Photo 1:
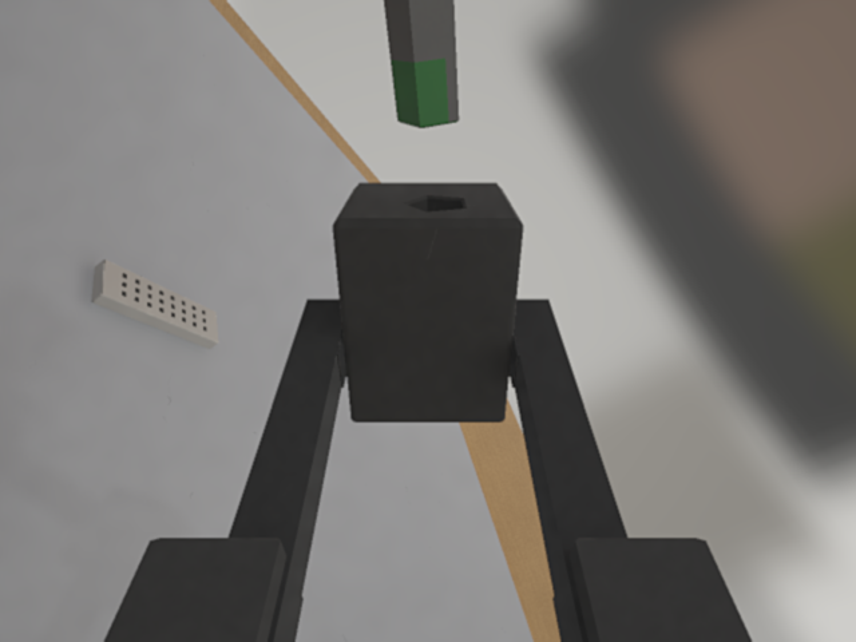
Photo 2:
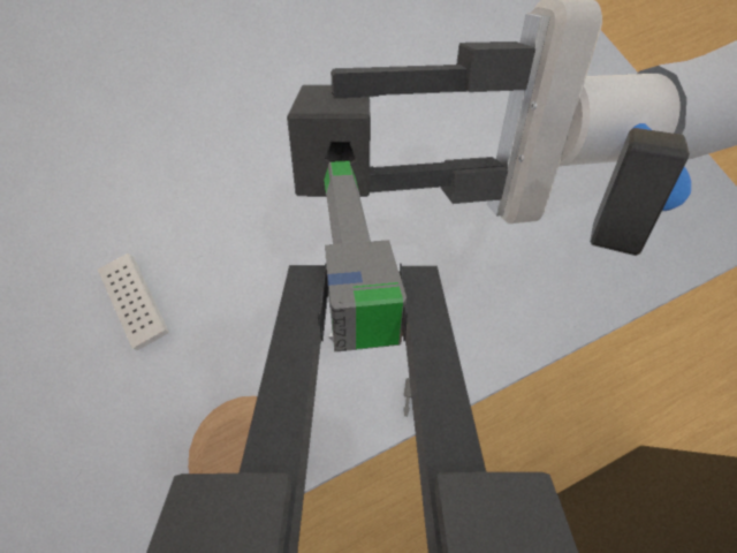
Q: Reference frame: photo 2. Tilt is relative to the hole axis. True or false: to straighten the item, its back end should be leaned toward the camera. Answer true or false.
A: true

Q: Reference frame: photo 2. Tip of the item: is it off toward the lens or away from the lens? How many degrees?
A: Toward the lens, 4°

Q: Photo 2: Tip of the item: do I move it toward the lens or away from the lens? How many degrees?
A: Away from the lens, 4°

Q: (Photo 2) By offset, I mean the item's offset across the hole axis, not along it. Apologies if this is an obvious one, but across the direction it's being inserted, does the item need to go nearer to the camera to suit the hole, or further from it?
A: nearer

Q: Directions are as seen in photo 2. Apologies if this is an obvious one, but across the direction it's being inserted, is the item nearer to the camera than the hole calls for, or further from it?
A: further

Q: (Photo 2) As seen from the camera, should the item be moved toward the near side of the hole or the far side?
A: near

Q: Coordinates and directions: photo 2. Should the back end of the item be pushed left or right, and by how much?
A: Left, 8°

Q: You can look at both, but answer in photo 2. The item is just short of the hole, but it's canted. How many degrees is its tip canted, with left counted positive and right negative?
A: +8°
